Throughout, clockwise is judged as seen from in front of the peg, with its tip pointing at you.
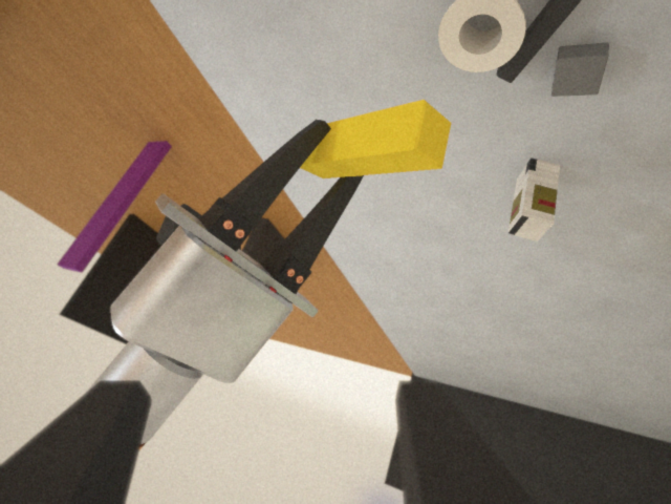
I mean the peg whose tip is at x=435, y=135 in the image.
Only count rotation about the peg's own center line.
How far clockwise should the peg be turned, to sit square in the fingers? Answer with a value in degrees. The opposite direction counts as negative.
20.5

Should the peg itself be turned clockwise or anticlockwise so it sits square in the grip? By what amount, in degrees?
20.5° clockwise
